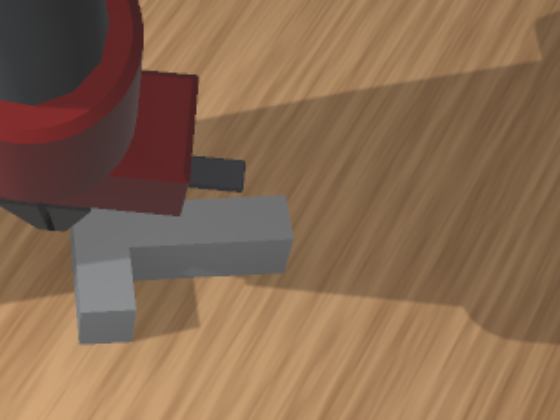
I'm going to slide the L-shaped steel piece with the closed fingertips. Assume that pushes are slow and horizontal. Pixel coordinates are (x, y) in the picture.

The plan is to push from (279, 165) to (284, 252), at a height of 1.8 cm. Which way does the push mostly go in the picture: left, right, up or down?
down

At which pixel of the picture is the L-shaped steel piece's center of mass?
(160, 253)

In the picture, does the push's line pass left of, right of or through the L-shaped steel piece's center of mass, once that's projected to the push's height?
Right of it

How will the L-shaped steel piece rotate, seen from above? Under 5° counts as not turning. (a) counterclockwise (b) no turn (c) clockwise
c
